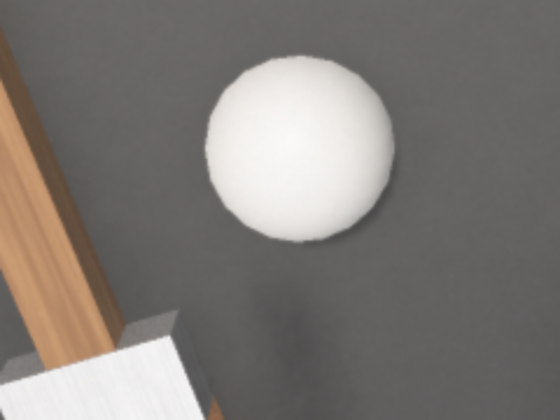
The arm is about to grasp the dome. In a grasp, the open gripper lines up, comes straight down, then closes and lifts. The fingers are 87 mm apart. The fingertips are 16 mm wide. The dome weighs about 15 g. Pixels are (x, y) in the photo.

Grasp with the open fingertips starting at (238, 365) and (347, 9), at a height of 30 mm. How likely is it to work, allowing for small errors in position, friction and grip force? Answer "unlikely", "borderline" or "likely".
unlikely
